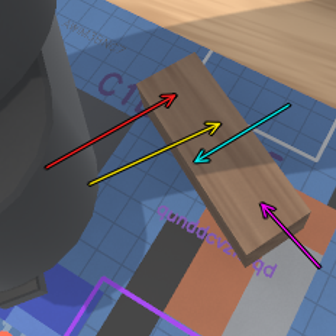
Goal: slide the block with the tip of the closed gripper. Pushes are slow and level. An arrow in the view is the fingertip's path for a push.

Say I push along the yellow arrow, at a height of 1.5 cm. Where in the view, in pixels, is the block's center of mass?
(219, 155)

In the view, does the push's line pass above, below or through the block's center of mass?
Above it

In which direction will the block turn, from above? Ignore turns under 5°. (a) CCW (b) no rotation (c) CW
c
